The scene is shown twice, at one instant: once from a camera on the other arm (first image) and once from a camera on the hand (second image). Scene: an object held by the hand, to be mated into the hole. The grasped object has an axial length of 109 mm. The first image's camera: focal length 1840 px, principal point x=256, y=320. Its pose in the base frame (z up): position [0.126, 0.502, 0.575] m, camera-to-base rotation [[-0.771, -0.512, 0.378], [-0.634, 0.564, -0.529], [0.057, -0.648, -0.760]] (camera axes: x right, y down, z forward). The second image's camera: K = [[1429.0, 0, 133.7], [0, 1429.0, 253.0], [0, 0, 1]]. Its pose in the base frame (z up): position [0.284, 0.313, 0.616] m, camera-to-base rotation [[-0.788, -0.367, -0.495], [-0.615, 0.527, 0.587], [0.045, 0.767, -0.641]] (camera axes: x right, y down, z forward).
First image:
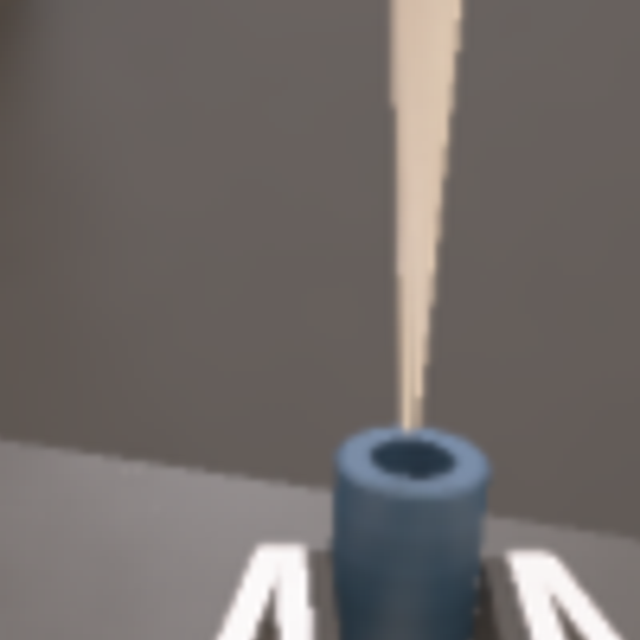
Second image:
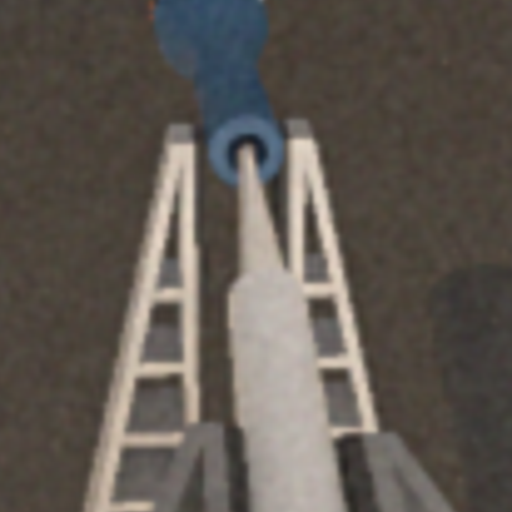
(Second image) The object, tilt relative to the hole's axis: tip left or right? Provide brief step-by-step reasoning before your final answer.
Tip at x=246, y=149
50 mm back along its center line: x=266, y=298
If it were straight, that would be at x=283, y=283
The difference has a component of 20.8 px left
At about 8.13 px/mm, that's 20.8 / 8.13 = 2.6 mm
Its tail end leans asin(2.6 / 50) = 3° that way, so its tip points right
Answer: right
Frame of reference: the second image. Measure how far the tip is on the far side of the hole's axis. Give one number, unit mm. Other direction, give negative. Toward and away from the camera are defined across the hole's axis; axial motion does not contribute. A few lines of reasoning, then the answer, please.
The second image: tip at x=246, y=149, hole at x=247, y=153
The first image: tip at x=409, y=426, hole at x=413, y=458
Let g be the gap along the axis, d the offset away from the second image's camera, and s the offset to the right in the second image
s ≈ 0.1 mm
In the second image it looks -0.6 mm out along the axis: 0.34 g + 0.94 d = -0.6
In the first image it looks 2.4 mm out along the axis: 0.89 g - 0.42 d + 0.17 s = 2.4
Solving: g = 2.0 mm, d = -1.4 mm
Answer: -1.4
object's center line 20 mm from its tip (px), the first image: x=419, y=183
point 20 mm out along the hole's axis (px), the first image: x=433, y=212
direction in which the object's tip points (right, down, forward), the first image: [0.00, 0.91, 0.42]
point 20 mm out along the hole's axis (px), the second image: x=259, y=199
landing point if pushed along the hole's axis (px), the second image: x=245, y=145
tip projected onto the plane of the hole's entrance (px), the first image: x=407, y=450
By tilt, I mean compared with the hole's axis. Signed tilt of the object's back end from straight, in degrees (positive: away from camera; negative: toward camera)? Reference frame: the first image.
-3°
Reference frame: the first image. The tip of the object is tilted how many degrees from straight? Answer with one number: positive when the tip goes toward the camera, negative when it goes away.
-3°
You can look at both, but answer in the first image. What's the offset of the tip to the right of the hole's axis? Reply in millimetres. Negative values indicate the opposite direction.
-0.5
